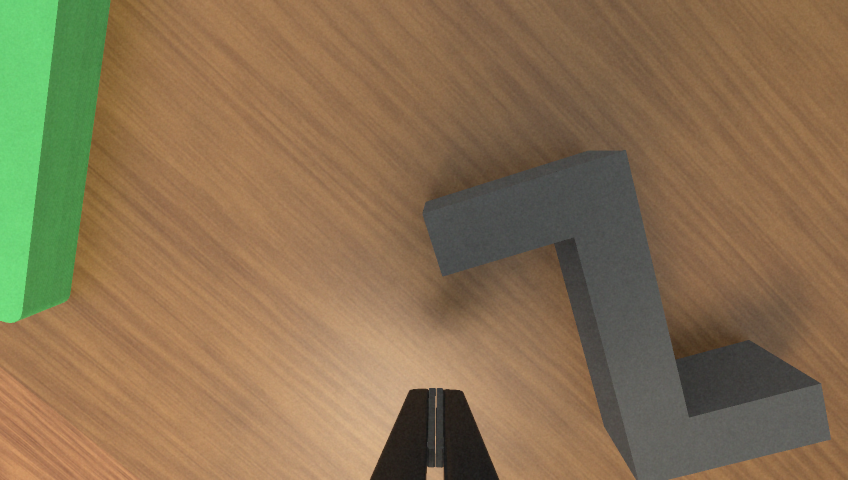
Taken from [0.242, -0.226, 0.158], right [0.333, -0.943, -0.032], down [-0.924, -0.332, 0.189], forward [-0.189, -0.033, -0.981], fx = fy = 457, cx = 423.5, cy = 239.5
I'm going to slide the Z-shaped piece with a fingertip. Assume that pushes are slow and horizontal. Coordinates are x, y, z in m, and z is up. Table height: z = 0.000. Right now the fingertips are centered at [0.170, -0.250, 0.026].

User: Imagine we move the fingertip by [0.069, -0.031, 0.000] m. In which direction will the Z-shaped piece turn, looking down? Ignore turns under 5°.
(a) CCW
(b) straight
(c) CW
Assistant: c
